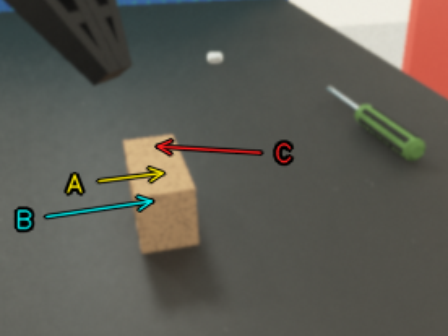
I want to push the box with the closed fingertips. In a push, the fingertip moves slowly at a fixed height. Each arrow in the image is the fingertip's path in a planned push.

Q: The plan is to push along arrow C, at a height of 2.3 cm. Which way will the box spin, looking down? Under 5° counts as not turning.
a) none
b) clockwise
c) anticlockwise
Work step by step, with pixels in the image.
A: The push goes from (260, 152) to (157, 146).
In the image, it goes mostly left.
The center of mass is at (158, 188). Projected to the push's height, it's at (157, 174).
The push's line passes above the center of mass.
Pushing left, above the center of mass, turns it counterclockwise.
Answer: c
